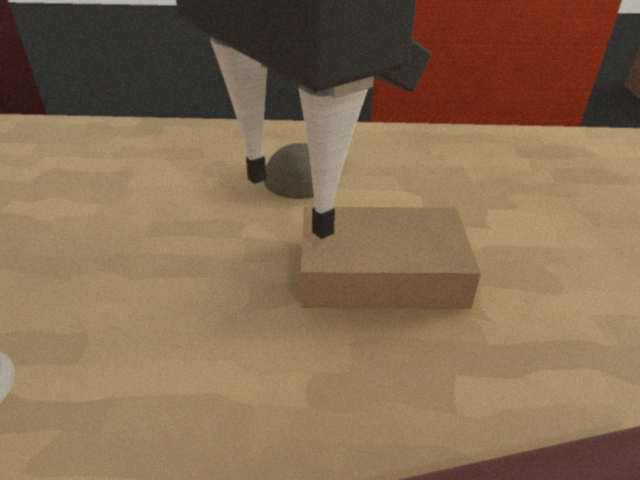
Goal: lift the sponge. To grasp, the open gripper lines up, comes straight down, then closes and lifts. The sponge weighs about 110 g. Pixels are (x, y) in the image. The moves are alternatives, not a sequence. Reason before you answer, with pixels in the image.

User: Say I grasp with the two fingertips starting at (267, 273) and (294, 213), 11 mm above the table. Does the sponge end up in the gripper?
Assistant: Way in: clear.
Between the pads: nothing. They close 6 mm to the side of it.
Answer: No.

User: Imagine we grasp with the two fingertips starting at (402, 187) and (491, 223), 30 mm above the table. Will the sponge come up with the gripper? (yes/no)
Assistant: Way in: clear.
Between the pads: nothing. They close 4 mm short of it.
Answer: no
